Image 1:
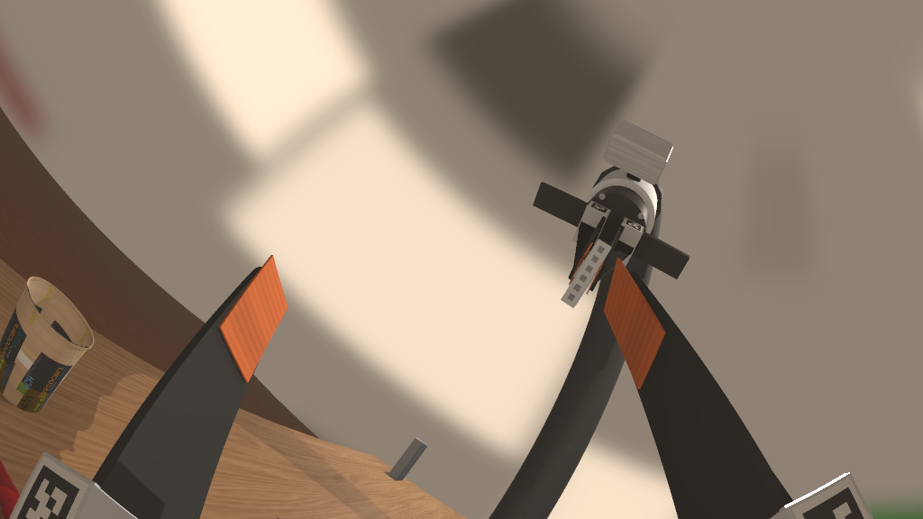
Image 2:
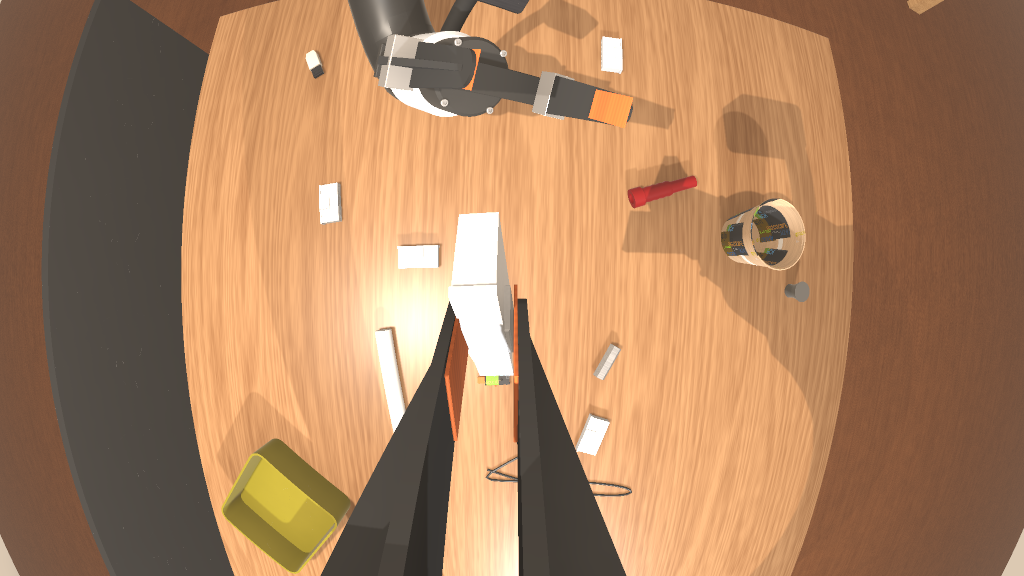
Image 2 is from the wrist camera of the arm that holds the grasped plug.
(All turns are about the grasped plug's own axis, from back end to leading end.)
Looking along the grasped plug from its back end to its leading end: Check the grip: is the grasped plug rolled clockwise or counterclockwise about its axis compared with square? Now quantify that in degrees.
Counterclockwise, 5 deg
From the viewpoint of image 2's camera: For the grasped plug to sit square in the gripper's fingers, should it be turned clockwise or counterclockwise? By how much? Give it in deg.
Clockwise, 5 deg
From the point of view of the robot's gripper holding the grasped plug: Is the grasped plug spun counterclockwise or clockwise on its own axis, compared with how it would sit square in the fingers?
Counterclockwise
